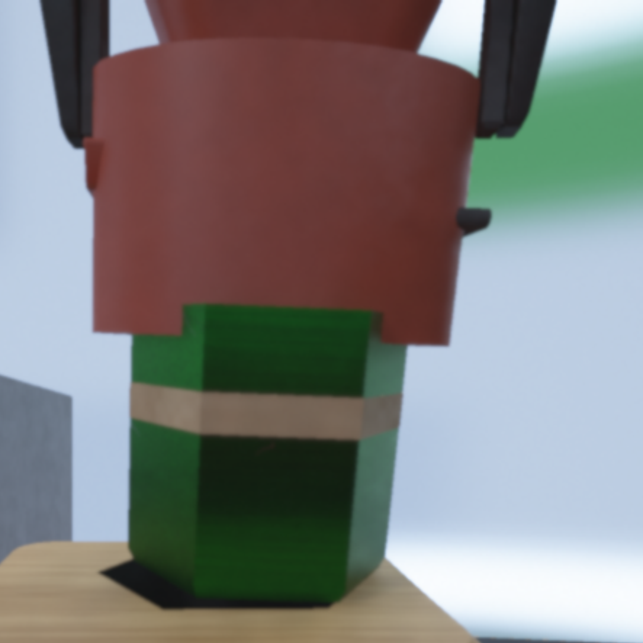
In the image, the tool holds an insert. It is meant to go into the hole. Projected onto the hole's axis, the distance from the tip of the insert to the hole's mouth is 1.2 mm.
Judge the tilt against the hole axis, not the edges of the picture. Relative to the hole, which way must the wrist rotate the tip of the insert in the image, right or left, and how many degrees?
Right, 2.5 degrees

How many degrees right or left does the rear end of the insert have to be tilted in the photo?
2.5° left.

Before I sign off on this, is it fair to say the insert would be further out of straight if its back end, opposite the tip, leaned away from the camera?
No

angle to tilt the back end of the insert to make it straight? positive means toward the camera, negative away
-2.0°

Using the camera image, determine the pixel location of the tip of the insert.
(256, 564)

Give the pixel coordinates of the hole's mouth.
(235, 571)

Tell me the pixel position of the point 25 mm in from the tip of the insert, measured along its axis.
(269, 357)

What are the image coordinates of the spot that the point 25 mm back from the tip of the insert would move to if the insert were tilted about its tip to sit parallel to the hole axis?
(259, 357)

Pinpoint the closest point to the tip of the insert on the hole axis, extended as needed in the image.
(235, 562)

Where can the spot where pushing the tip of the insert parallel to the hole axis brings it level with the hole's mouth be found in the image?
(256, 573)
